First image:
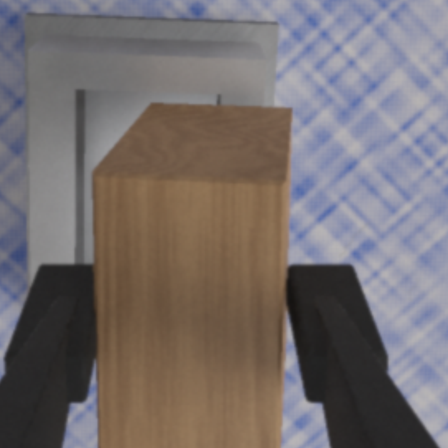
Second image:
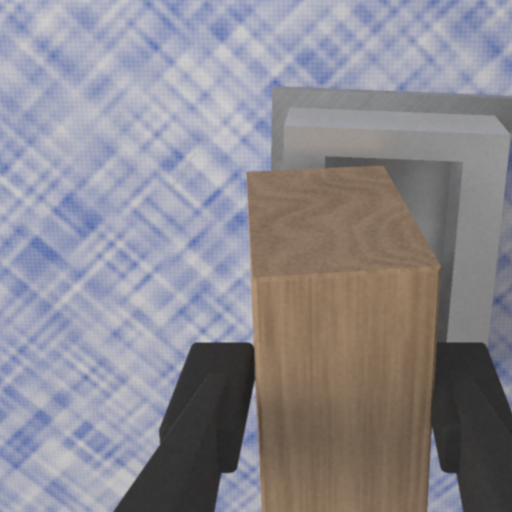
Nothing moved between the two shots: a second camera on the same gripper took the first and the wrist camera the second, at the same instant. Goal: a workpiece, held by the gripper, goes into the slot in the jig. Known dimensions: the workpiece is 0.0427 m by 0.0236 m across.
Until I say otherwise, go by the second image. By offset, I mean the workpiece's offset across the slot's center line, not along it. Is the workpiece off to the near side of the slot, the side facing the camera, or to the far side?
near

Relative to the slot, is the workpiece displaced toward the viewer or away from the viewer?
Toward the viewer

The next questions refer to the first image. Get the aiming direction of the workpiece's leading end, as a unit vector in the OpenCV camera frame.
[0.14, -0.18, 0.97]

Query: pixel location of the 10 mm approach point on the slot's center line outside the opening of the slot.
[141, 236]

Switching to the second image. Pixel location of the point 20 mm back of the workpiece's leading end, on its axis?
[330, 338]

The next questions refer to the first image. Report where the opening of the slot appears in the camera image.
[145, 211]

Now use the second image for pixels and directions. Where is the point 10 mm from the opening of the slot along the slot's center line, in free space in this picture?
[390, 295]

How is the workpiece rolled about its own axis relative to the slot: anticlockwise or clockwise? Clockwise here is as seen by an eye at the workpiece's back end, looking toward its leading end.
anticlockwise

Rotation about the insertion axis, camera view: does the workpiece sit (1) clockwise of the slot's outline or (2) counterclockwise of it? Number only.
2

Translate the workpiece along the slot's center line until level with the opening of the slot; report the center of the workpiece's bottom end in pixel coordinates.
[317, 267]

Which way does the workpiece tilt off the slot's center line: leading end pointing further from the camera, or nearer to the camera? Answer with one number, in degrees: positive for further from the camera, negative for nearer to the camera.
-3

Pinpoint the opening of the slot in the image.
[387, 271]

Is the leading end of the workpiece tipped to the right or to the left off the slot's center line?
left

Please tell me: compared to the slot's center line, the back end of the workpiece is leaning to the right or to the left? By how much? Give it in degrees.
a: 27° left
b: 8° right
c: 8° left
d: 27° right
b

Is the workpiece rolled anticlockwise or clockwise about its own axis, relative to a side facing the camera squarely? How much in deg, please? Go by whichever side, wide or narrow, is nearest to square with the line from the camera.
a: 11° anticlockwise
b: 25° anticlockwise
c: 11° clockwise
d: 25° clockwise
c

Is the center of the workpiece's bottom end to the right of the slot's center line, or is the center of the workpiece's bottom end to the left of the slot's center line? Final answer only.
left

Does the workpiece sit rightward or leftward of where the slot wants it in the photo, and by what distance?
Leftward, 13.1 mm

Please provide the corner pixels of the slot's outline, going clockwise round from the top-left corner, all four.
[325, 156], [463, 161], [443, 375], [317, 370]

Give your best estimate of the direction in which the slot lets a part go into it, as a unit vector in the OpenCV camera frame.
[0.01, -0.29, 0.96]

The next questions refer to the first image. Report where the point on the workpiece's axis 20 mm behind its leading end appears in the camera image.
[205, 276]

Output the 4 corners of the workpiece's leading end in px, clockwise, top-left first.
[154, 104], [289, 109], [283, 342], [156, 332]

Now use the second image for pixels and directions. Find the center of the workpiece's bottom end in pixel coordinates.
[316, 278]

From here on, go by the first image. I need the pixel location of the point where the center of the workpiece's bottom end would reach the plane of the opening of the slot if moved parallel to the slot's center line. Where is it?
[219, 214]

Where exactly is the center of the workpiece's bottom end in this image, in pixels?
[220, 225]
